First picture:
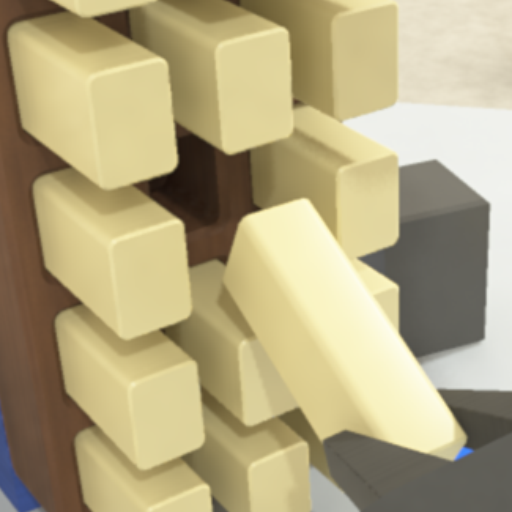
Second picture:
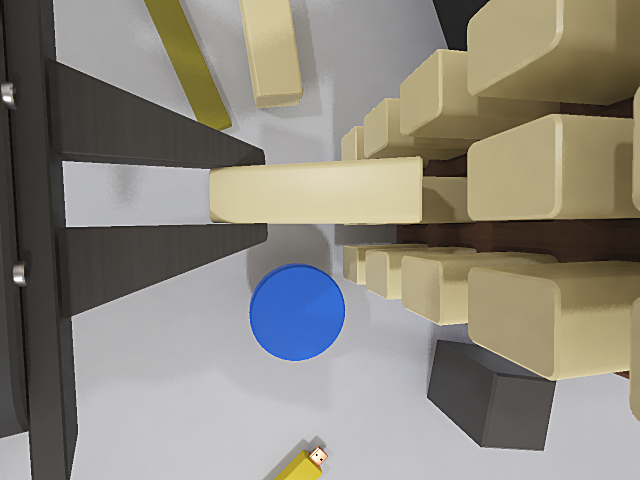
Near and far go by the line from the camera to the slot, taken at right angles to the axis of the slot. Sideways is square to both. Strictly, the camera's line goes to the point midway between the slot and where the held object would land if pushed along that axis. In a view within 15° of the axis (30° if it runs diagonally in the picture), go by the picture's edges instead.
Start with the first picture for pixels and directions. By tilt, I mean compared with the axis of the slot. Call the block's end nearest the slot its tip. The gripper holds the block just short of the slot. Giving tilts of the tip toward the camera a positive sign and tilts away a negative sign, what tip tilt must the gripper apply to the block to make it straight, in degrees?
-20°

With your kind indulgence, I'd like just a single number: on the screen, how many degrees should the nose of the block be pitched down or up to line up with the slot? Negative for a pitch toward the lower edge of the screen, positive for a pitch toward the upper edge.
-20°

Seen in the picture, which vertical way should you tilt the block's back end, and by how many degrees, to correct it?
Up, 20°
